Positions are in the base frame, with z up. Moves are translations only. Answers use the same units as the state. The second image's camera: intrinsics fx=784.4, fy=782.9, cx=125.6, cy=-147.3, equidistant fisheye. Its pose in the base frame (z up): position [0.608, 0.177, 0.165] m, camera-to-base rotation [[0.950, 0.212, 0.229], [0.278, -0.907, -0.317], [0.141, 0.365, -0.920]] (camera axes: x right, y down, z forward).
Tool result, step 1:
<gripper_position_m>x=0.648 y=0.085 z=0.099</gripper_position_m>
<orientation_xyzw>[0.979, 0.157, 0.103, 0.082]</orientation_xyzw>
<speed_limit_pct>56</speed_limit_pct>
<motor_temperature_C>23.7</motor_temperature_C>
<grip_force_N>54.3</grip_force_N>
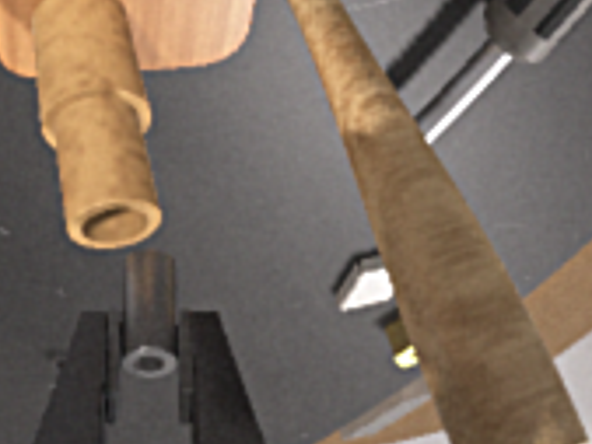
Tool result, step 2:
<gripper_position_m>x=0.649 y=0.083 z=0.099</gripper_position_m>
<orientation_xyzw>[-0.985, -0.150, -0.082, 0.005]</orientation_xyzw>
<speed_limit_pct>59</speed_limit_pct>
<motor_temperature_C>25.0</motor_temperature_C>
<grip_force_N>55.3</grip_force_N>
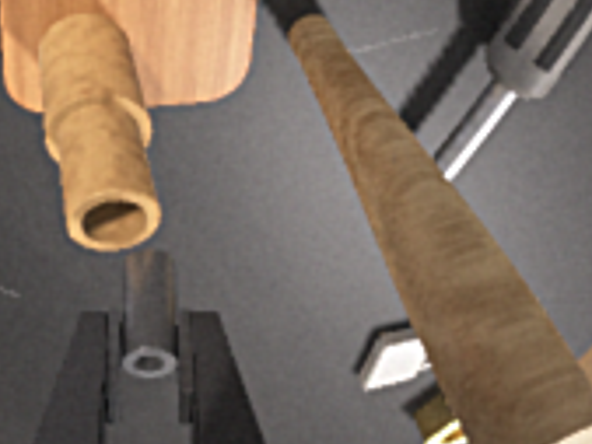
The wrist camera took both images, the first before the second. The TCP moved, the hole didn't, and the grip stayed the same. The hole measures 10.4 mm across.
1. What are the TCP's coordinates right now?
x=0.649 y=0.083 z=0.099
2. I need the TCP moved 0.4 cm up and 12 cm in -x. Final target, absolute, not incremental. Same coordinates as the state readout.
x=0.529 y=0.083 z=0.103
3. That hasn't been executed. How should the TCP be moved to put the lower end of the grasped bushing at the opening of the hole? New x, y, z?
x=0.642 y=0.088 z=0.095
